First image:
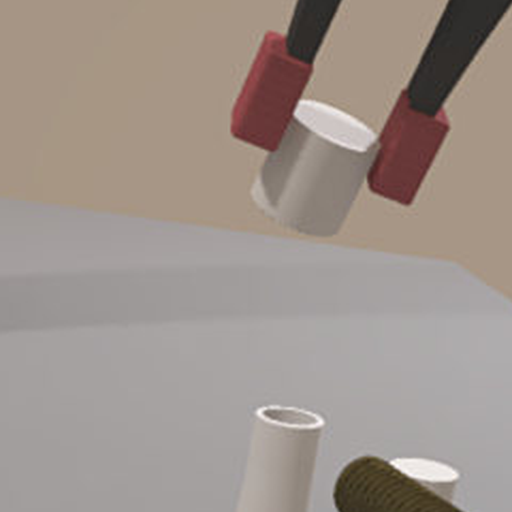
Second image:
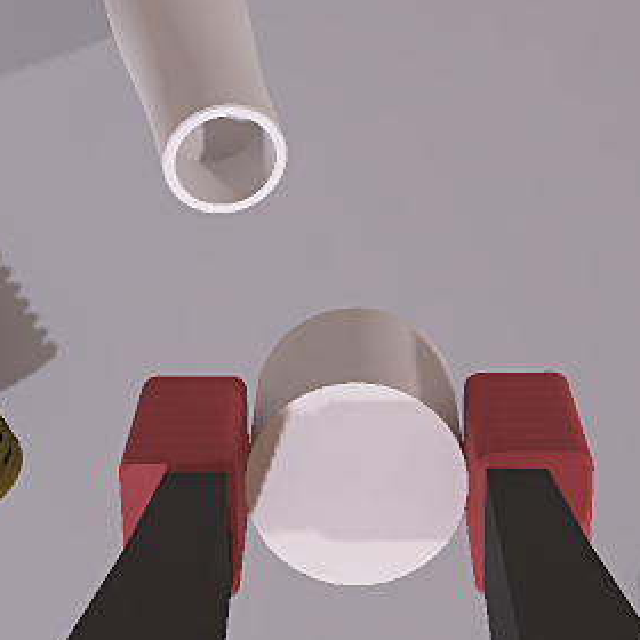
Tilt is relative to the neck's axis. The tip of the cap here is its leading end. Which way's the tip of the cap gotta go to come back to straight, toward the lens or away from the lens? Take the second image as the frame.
Toward

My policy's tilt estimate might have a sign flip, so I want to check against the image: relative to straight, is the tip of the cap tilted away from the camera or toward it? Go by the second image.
The tip is tilted away from the camera.

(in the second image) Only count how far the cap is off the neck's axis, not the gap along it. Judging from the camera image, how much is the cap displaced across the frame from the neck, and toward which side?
4.9 mm toward the right

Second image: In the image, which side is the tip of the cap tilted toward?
Right

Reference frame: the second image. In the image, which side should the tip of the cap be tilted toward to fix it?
Left

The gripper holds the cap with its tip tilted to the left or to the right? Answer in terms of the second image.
The tip is tilted to the right.

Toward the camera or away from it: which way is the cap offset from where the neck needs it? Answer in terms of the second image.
Away

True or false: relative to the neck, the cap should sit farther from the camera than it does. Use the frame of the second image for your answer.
False

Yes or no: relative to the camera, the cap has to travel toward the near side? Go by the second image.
Yes
